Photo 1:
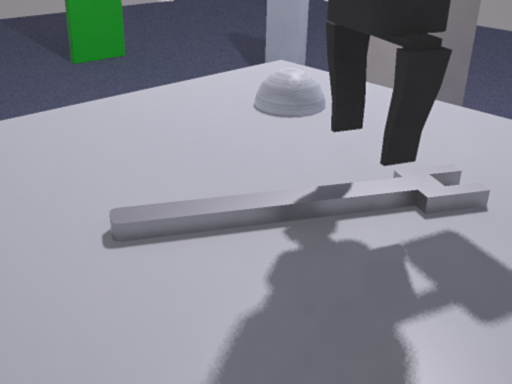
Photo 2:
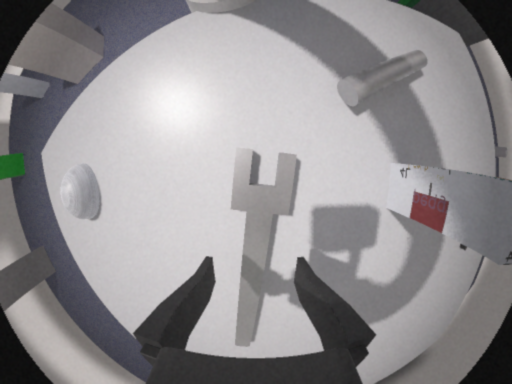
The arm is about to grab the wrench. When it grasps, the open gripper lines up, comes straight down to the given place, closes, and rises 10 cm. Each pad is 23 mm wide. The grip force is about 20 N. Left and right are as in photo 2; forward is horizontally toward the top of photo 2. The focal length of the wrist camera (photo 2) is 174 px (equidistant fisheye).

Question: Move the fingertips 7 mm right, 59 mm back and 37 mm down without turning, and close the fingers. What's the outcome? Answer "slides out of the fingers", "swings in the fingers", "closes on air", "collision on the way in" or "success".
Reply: success

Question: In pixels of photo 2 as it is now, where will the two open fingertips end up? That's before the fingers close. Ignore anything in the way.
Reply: (233, 293) and (288, 292)

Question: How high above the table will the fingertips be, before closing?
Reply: 7 mm
